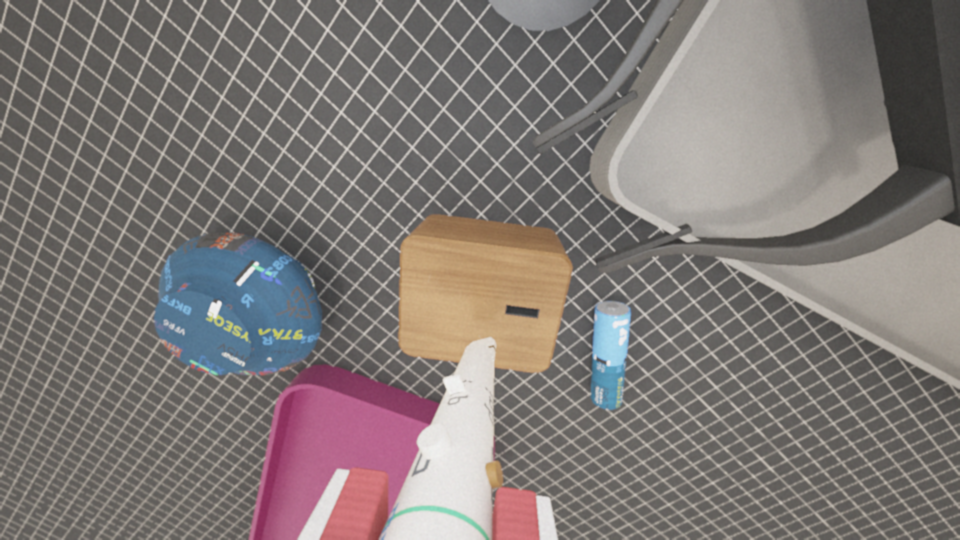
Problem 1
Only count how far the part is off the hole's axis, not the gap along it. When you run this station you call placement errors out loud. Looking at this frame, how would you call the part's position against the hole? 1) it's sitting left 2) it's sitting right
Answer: 1

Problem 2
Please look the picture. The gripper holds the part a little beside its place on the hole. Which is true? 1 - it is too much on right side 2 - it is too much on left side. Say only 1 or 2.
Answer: 2

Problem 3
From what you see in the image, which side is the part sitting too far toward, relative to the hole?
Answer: The left

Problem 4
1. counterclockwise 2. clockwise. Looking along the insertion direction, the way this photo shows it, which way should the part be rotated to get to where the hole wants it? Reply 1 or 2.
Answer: 2

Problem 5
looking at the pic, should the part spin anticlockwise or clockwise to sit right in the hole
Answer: clockwise

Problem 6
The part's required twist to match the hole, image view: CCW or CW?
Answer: CW

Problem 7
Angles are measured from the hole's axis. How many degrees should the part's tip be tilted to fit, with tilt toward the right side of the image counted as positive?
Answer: -2.6°

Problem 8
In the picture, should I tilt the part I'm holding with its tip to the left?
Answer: Yes

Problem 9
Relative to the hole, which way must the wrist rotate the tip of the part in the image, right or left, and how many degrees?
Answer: Left, 2.6 degrees

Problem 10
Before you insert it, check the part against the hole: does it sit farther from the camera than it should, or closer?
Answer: Farther

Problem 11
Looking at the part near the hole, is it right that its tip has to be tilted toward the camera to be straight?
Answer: Yes

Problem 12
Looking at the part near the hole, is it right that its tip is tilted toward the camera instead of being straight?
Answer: No
